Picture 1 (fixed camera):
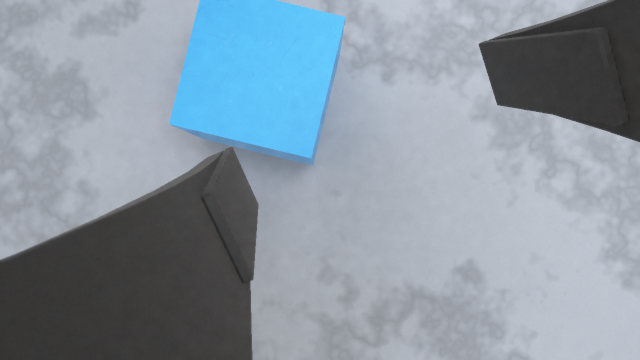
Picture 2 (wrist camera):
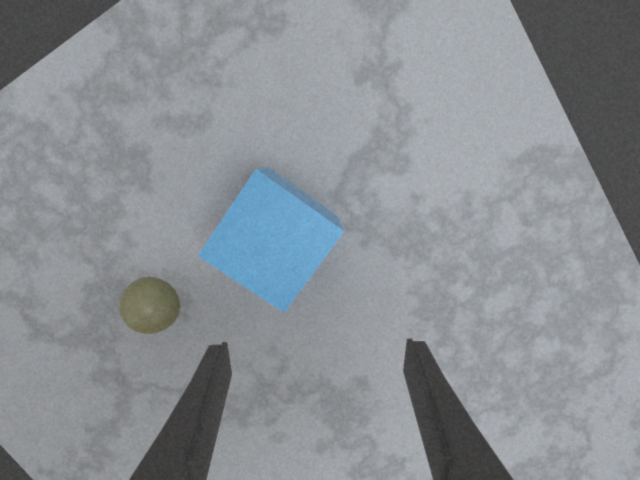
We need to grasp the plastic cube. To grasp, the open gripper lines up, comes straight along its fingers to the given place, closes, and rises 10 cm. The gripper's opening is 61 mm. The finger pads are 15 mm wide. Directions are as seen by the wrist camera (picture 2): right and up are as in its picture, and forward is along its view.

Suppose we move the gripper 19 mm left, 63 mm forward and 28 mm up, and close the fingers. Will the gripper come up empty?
Yes

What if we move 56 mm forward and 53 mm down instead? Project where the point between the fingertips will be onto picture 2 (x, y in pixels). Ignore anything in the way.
(318, 430)

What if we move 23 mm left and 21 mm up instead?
(250, 296)
